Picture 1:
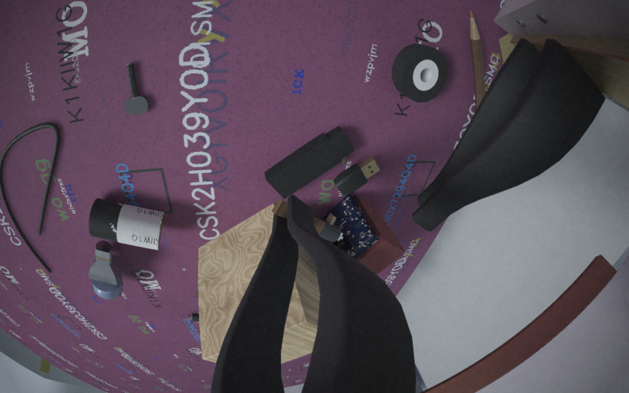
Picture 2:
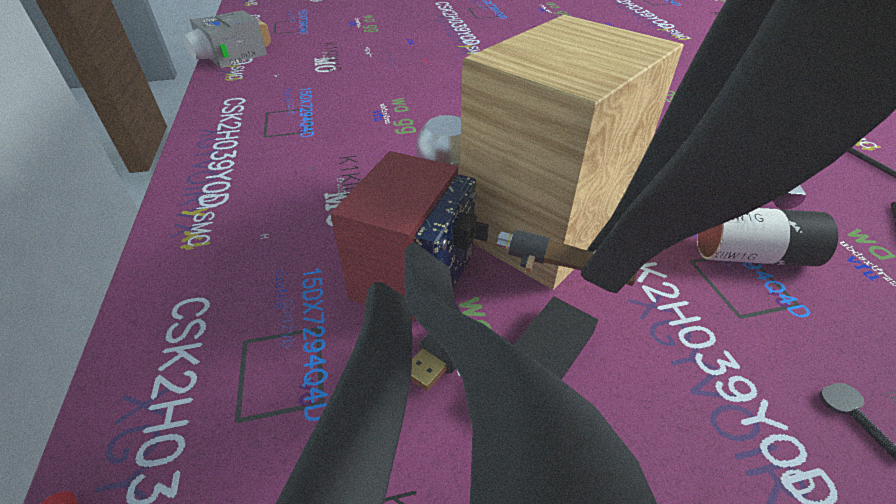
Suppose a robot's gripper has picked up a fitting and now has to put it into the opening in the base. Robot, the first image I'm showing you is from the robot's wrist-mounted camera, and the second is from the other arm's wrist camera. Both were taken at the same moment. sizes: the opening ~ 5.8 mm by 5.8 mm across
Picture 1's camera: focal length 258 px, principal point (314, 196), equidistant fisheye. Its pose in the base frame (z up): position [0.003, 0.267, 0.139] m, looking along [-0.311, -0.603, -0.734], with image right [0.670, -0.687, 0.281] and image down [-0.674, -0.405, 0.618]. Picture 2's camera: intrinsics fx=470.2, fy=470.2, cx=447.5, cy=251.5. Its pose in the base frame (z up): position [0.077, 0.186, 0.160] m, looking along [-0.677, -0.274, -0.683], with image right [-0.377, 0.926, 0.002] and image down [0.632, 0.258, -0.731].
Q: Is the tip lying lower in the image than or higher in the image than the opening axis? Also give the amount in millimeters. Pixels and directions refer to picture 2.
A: 0.7 mm higher

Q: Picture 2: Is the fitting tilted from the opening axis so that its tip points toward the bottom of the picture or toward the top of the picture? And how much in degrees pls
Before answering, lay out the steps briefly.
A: Tip at (499, 238)
30 mm back along its center line: (581, 259)
If it were straight, that would be at (581, 260)
The difference has a component of 0.2 px toward the top of the picture
At about 2.87 px/mm, that's 0.2 / 2.87 = 0.1 mm
Its back end leans asin(0.1 / 30) = 0° that way
Answer: 0°

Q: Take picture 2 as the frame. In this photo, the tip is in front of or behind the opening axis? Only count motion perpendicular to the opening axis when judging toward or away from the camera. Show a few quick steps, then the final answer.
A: Picture 2: tip at (499, 238), opening at (472, 233)
Picture 1: tip at (340, 236), opening at (335, 241)
Let g be the gap along the axis, d the offset away from picture 2's camera, and s the offset downward in picture 2
s ≈ -0.7 mm
In picture 2 it looks 9.9 mm out along the axis: 0.97 g + 0.24 d = 9.9
In picture 1 it looks -1.2 mm out along the axis: 0.7 g + 0.69 d + 0.2 s = -1.2
Solving: g = 14.1 mm, d = -15.9 mm
Answer: In front
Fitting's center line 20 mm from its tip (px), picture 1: (317, 225)
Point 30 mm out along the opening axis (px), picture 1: (304, 226)
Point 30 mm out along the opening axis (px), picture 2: (544, 252)
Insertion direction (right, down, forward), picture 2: [-0.93, -0.26, 0.27]
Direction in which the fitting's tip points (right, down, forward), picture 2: [-0.93, -0.26, 0.27]
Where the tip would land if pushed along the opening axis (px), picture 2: (463, 229)
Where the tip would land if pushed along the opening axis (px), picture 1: (353, 243)

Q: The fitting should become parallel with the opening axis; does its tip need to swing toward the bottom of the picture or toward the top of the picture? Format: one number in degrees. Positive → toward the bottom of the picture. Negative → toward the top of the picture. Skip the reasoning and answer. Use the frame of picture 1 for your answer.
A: 0
